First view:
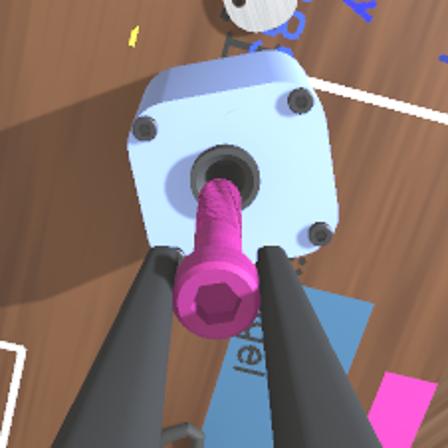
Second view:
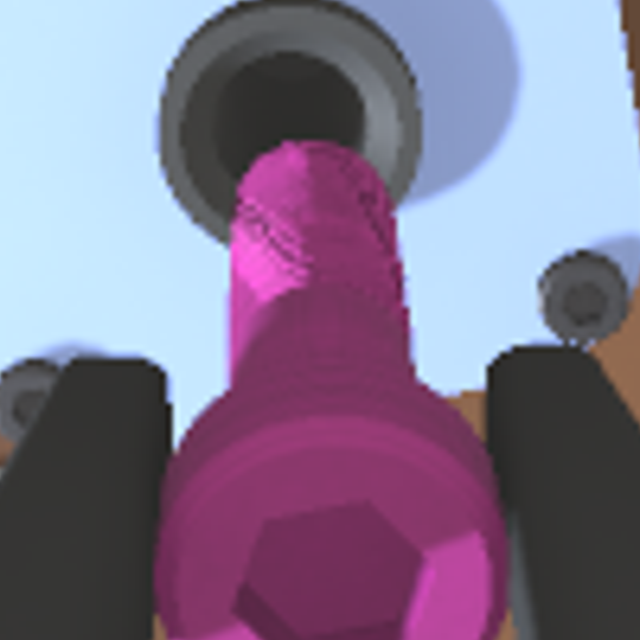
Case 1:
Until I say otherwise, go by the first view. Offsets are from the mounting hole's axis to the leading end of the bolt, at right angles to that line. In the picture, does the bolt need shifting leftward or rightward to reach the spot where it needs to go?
It needs shifting rightward.

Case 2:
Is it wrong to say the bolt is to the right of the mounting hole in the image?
Yes

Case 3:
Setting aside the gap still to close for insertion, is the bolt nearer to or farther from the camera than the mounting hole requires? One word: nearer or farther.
nearer

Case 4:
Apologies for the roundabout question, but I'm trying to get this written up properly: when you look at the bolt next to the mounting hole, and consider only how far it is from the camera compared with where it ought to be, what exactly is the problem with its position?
It's too close to the camera
